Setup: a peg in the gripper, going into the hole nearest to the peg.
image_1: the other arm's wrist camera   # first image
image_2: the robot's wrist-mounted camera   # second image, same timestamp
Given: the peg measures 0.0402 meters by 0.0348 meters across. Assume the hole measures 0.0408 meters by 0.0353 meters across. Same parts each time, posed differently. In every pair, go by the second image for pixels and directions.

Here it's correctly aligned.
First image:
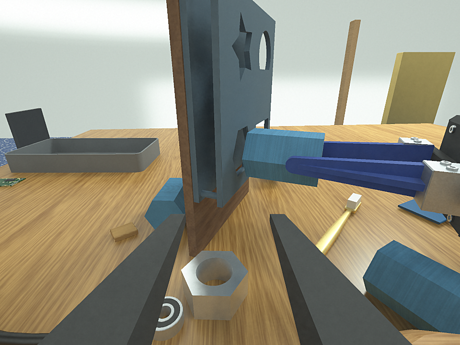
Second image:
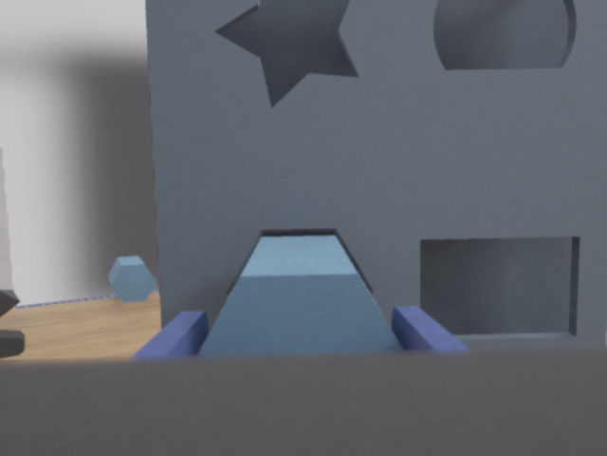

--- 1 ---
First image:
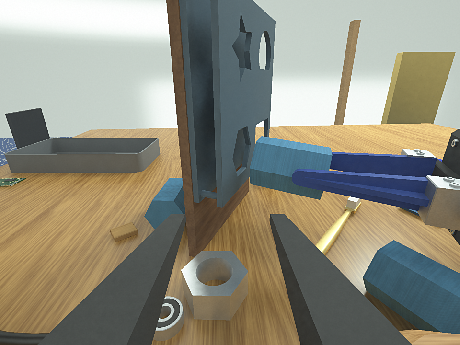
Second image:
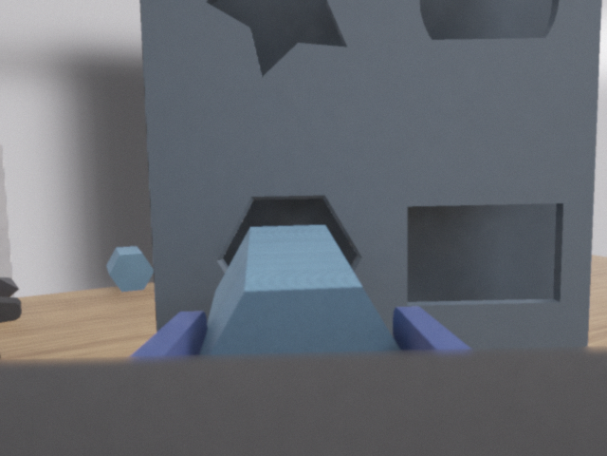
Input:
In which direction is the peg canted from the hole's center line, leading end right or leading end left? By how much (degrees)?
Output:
4 deg left

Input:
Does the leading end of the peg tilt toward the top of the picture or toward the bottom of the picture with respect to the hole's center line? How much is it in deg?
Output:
6 deg up
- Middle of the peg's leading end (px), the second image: (289, 287)
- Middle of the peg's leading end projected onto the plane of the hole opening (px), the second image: (289, 279)

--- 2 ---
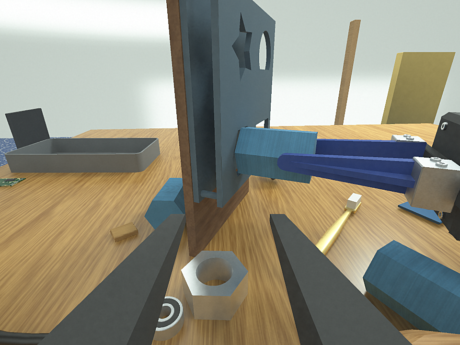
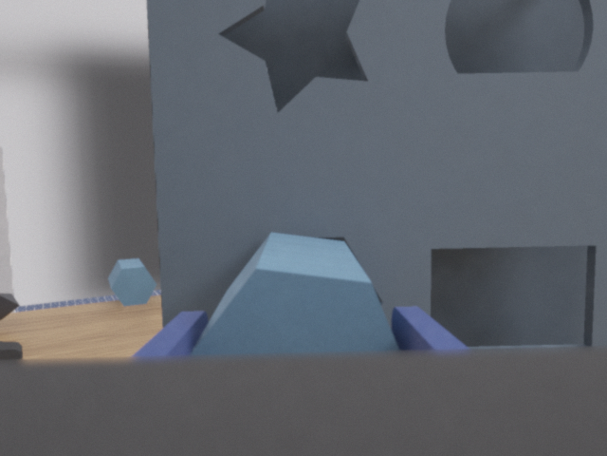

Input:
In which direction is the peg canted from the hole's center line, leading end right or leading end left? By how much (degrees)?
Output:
0 deg

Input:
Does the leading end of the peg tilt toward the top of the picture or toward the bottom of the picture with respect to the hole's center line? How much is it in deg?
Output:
0 deg
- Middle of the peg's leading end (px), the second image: (299, 299)
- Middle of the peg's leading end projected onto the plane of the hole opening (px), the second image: (299, 297)

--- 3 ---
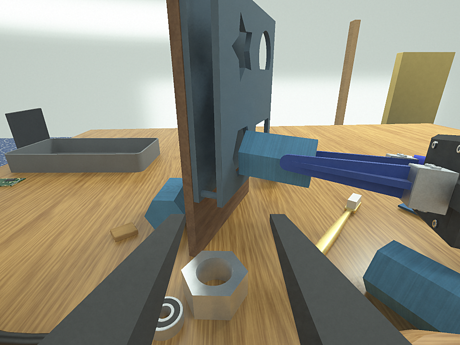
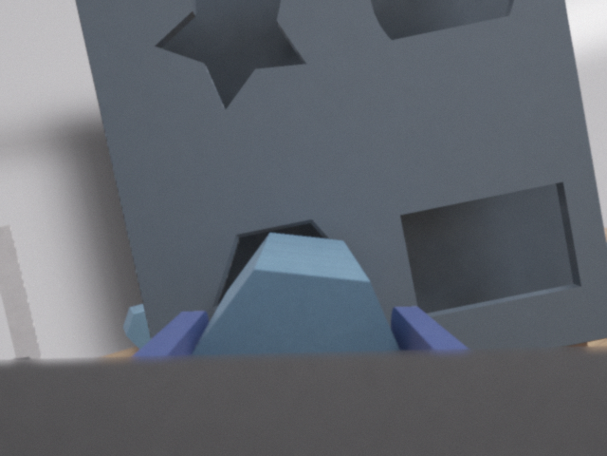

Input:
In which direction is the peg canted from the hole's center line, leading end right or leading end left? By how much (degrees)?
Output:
1 deg left

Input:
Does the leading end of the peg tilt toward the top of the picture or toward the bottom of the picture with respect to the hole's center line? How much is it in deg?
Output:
3 deg up
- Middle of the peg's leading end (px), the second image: (299, 299)
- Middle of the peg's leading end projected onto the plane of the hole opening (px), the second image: (299, 297)

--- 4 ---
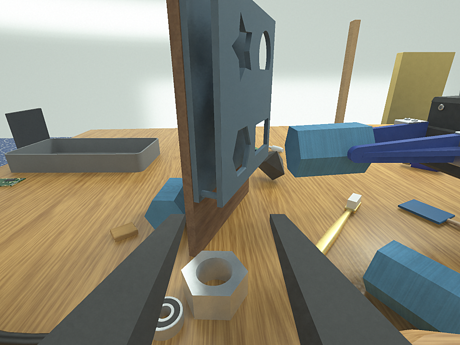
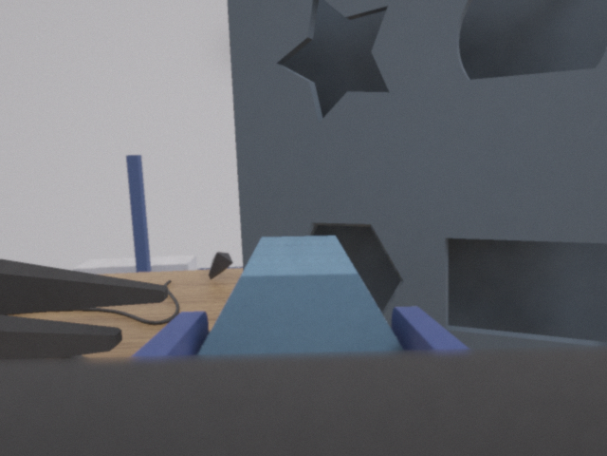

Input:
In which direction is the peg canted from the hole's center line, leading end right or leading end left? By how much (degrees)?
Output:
26 deg left

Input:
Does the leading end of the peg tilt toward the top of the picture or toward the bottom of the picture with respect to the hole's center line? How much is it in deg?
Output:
3 deg down
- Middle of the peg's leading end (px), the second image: (299, 299)
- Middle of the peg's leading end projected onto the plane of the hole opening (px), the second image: (349, 268)

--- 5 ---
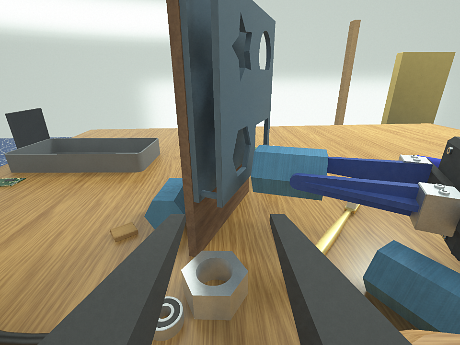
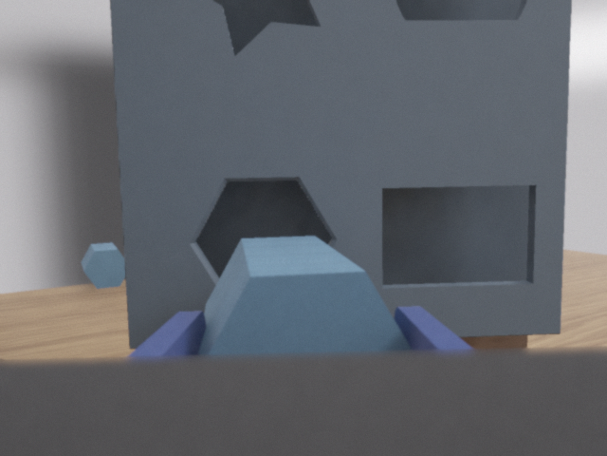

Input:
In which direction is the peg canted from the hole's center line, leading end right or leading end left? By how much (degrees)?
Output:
6 deg left

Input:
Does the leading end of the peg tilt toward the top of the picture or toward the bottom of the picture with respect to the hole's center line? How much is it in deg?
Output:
0 deg
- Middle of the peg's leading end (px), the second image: (279, 300)
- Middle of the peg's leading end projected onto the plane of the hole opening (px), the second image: (279, 291)
